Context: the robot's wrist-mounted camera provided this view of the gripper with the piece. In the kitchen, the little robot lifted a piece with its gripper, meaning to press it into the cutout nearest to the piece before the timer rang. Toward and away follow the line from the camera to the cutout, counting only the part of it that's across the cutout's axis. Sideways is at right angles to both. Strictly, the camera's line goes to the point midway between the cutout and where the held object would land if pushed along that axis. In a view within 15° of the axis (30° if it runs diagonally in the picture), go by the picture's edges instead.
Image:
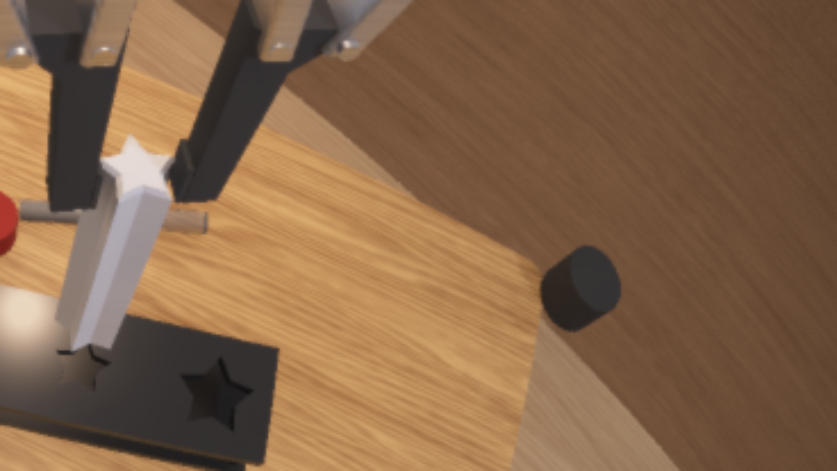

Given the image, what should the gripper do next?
Tilt the piece's upper end 5 deg closer to the camera, pivoting on its bottom. Roll it 19 deg clockwise, as seen from its upper end. Move the piece 3.0 mm right and 0.7 mm closer to the camera. Then guide it straight in.
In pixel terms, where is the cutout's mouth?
[81, 364]
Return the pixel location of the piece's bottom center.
[86, 327]
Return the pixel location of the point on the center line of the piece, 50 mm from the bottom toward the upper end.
[110, 254]
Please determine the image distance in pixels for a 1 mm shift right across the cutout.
2.6
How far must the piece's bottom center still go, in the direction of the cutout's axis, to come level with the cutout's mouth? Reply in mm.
Unclear at this size: probably 17 to 49 mm. A closer look would settle it.
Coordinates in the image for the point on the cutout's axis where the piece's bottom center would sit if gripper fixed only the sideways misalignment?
[94, 332]
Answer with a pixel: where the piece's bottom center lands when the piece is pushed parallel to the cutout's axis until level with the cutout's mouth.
[75, 360]
